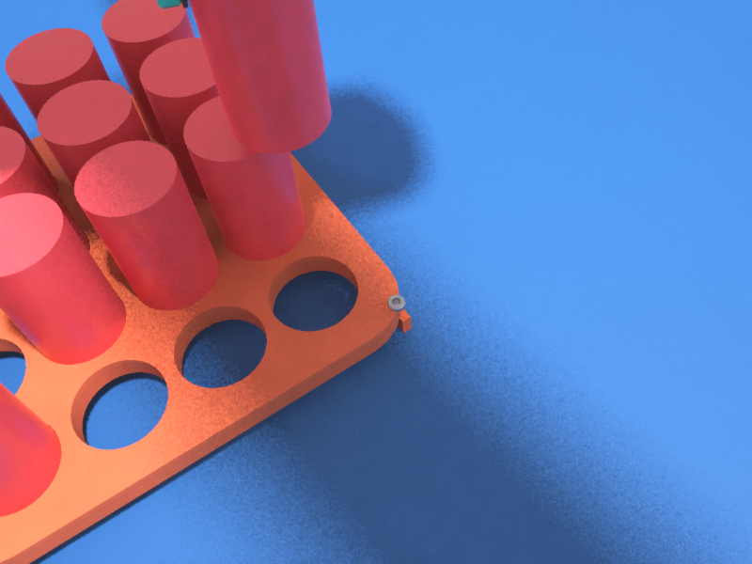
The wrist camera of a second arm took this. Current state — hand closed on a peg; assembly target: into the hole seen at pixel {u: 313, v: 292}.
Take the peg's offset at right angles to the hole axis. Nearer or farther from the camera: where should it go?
nearer
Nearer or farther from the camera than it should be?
farther
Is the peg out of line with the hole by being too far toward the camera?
No
